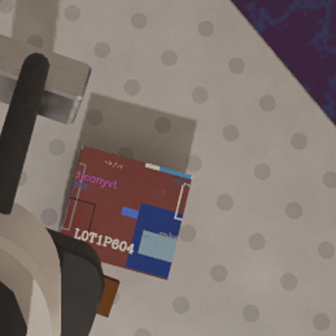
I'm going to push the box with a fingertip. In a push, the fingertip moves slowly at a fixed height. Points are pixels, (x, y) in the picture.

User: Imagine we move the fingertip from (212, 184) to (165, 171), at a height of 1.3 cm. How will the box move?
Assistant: It slides, and turns counterclockwise by about 20° (seen from above).
